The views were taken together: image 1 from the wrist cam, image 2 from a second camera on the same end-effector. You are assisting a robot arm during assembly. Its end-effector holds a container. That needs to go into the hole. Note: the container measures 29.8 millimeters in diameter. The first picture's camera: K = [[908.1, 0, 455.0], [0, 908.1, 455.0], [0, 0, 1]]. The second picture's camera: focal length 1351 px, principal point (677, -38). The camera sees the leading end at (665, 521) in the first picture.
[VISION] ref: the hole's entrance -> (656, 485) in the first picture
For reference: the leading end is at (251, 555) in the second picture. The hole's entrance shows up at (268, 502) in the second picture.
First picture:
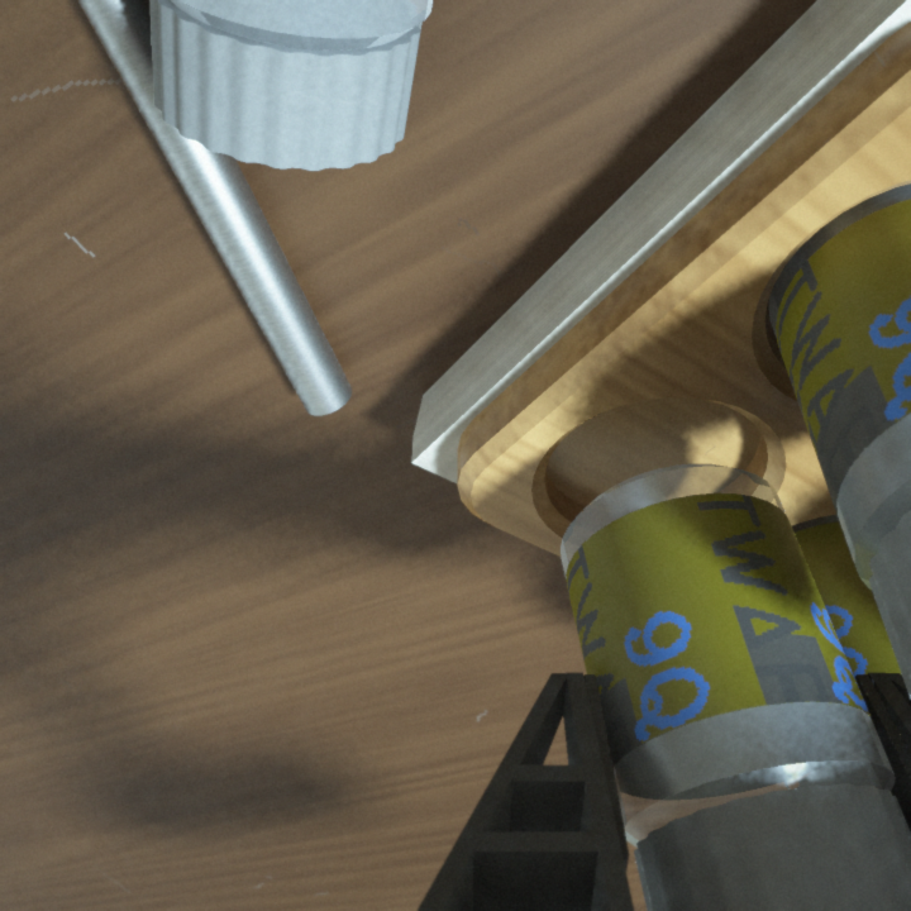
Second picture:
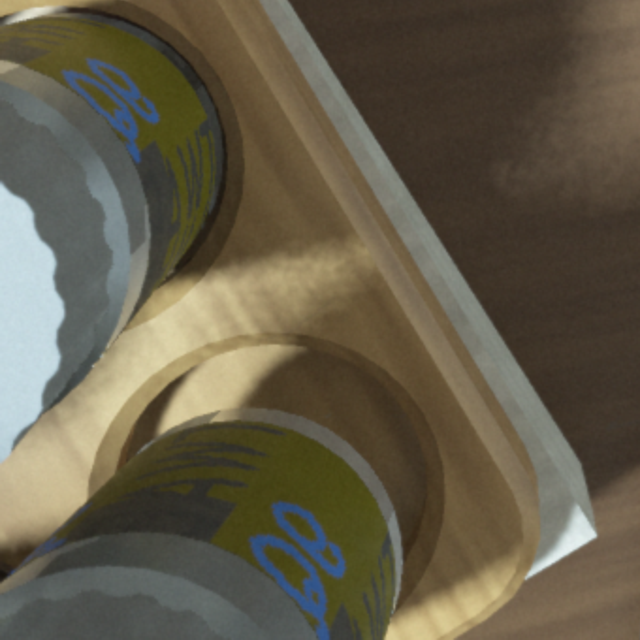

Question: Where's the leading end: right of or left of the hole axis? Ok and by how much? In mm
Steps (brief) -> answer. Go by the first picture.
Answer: Leading end at (665, 521), hole at (656, 485)
Gap along the axis ≈ 7.7 mm
Pushed straight in, it lands at (657, 477)
Its miss has a component of 1.8 px right
Scale that way ≈ 7.18 px/mm
Offset = 1.8 / 7.18 = 0.3 mm
Final answer: Right, 0.3 mm

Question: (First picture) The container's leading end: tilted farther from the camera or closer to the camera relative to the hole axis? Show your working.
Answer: Leading end at (665, 521)
30 mm back along its center line: (732, 735)
If it were straight, that would be at (705, 731)
The difference has a component of 9.3 px farther from the camera
At about 3.61 px/mm, that's 9.3 / 3.61 = 2.6 mm
Its back end leans asin(2.6 / 30) = 5° that way, so its leading end points closer to the camera
Final answer: Closer

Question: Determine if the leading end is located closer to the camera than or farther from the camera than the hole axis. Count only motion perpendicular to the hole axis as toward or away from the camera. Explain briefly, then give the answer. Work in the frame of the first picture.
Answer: The first picture: leading end at (665, 521), hole at (656, 485)
The second picture: leading end at (251, 555), hole at (268, 502)
Let g be the gap along the axis, d the offset away from the first picture's camera, and s the offset to the right in the first picture
s ≈ 0.3 mm
In the first picture it looks 5.0 mm out along the axis: 0.79 g + 0.62 d = 5.0
In the second picture it looks 4.9 mm out along the axis: 0.45 g - 0.88 d + 0.17 s = 4.9
Solving: g = 7.6 mm, d = -1.6 mm
Final answer: Closer
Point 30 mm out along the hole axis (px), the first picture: (692, 677)
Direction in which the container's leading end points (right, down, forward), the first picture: [-0.12, -0.78, 0.61]
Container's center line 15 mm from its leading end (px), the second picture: (204, 627)
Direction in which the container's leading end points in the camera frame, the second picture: [-0.05, 0.03, 1.00]
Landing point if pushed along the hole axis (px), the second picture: (264, 517)
